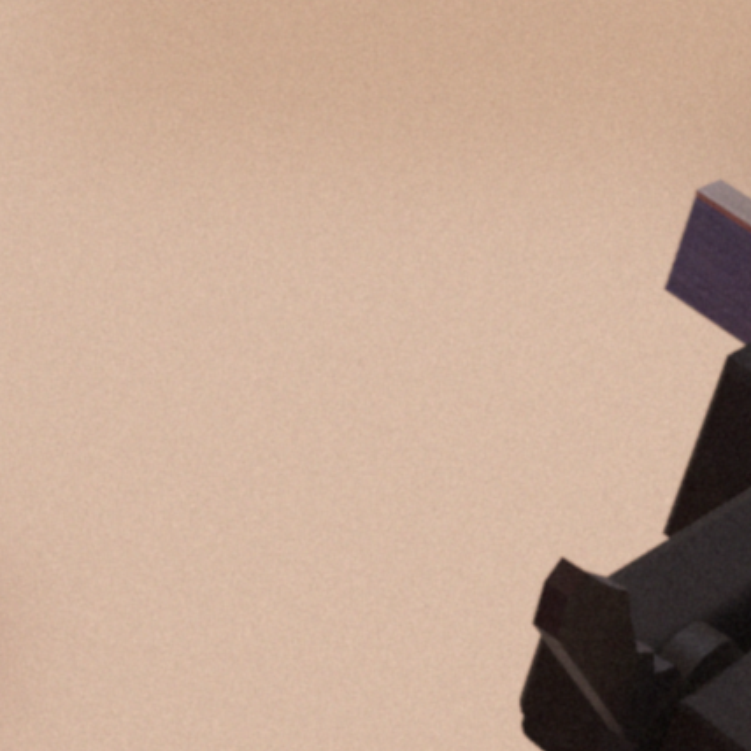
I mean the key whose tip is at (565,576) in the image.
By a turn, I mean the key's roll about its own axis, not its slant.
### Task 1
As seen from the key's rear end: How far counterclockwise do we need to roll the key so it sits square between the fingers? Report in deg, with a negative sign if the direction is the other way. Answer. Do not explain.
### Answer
5.2
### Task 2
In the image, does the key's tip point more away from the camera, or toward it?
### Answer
toward
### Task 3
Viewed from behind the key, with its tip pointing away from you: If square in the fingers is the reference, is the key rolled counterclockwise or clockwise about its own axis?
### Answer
clockwise
